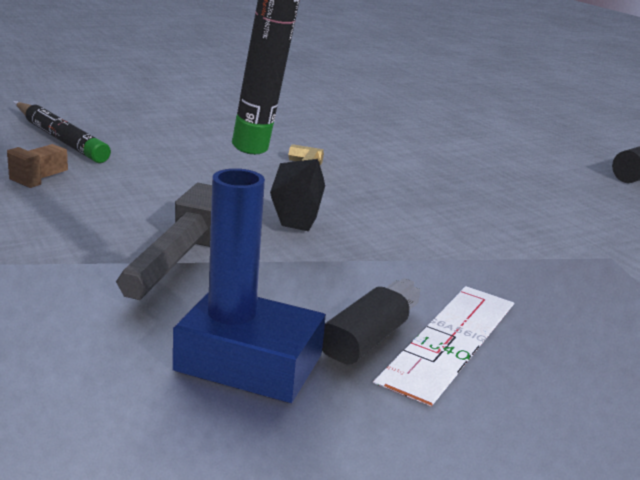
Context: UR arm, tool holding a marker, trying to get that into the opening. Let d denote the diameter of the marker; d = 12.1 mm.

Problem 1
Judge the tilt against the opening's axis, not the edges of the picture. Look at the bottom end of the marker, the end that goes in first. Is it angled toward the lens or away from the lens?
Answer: away
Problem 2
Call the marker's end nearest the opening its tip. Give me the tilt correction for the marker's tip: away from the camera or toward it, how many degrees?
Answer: Toward the camera, 6°
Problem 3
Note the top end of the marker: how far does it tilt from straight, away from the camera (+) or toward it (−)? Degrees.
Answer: -6°
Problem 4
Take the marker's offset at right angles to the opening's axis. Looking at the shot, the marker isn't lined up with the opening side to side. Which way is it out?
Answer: Right
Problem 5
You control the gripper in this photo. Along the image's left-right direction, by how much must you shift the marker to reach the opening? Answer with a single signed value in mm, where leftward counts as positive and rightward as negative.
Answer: +3.1 mm
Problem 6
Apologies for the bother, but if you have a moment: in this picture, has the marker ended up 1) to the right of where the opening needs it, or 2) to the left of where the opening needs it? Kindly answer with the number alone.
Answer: 1
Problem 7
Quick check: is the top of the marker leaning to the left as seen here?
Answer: No.
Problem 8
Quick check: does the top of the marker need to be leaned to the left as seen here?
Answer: Yes.
